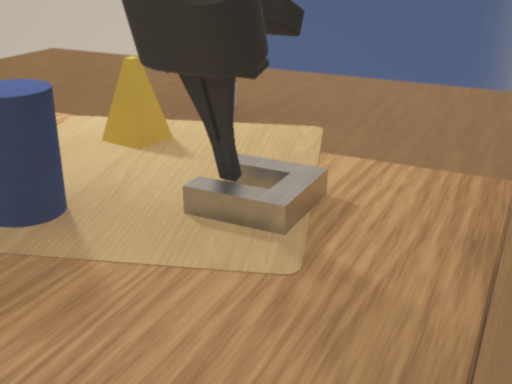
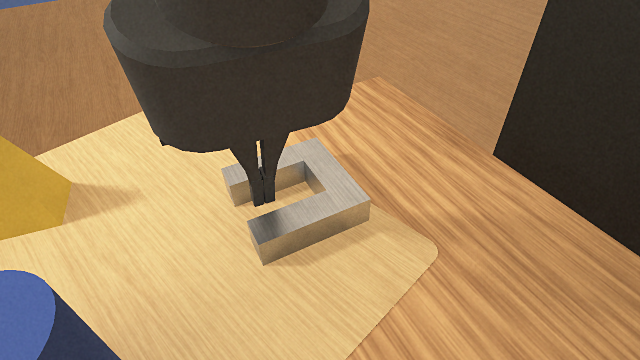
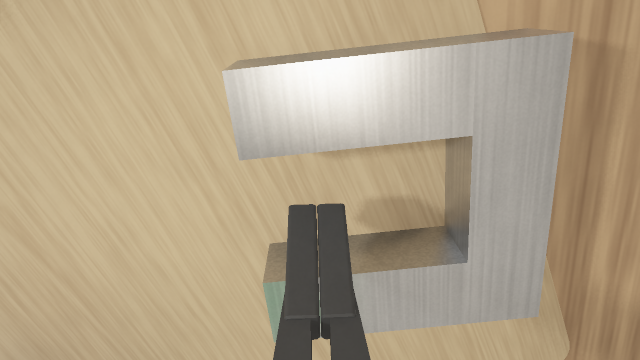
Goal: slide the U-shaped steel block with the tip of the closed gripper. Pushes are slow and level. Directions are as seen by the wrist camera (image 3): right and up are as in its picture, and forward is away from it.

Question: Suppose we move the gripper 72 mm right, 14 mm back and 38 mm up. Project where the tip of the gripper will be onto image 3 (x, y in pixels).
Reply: (578, 81)

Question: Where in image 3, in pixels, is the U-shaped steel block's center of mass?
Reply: (412, 191)

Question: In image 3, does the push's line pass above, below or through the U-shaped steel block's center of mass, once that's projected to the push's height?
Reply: Above it

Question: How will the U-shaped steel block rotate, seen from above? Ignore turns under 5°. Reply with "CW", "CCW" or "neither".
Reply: CW

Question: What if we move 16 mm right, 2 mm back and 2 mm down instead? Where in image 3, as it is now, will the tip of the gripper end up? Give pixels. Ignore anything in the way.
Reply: (369, 223)

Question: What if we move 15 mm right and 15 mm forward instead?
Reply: (361, 211)

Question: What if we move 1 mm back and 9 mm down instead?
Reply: (317, 245)

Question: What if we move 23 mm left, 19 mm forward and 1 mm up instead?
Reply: (254, 208)
